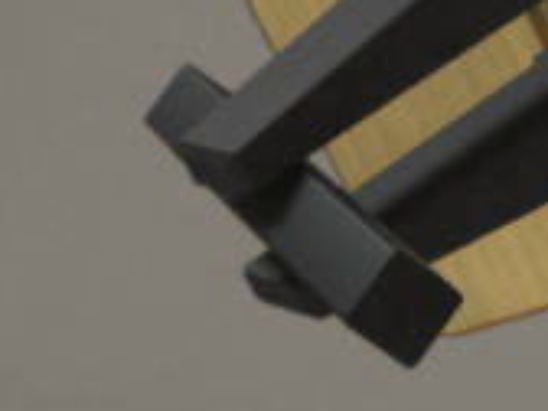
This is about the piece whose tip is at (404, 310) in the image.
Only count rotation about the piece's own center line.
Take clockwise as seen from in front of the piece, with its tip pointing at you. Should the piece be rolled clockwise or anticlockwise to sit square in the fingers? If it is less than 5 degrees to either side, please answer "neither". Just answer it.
clockwise

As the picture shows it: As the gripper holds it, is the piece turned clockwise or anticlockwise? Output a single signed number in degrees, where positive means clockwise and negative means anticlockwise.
-26

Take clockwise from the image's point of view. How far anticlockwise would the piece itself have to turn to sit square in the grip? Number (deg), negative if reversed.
-26
